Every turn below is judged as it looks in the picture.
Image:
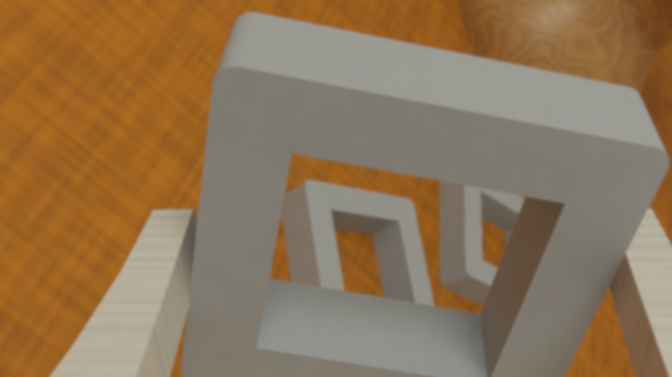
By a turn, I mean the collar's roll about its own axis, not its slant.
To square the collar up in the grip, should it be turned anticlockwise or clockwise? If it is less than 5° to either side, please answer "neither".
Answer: anticlockwise
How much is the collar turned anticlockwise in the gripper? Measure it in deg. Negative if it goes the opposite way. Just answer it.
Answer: -12.9
